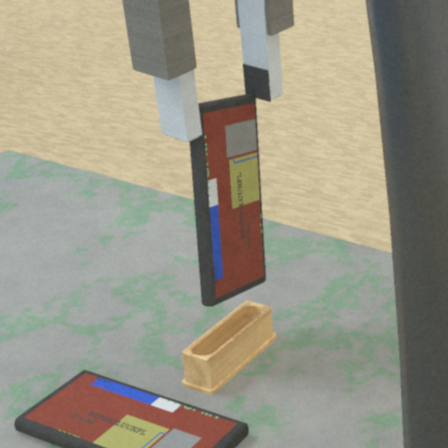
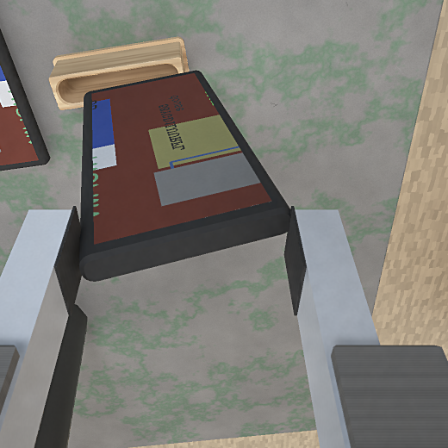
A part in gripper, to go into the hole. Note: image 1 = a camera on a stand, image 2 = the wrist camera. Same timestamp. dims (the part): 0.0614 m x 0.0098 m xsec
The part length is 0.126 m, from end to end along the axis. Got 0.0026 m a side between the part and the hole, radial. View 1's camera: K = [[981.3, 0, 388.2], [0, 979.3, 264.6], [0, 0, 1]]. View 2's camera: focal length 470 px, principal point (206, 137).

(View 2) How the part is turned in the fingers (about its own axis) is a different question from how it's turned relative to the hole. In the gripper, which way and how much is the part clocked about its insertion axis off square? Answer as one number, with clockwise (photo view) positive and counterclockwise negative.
-7°
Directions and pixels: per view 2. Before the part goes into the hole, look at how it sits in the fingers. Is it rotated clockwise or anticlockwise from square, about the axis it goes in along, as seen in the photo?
It's rotated anticlockwise from square.
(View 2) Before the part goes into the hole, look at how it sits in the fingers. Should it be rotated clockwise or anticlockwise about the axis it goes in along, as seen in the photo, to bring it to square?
It should be rotated clockwise.
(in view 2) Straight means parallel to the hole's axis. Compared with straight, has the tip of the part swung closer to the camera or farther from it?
farther
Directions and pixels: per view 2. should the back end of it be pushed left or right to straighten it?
left
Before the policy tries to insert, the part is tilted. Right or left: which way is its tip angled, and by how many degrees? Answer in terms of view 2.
Left, 7 degrees
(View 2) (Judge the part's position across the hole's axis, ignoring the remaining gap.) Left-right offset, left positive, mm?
-13.7 mm
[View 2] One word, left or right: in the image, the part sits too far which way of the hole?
right
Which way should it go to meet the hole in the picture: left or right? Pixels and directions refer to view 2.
Left
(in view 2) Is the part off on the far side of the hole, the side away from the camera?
No
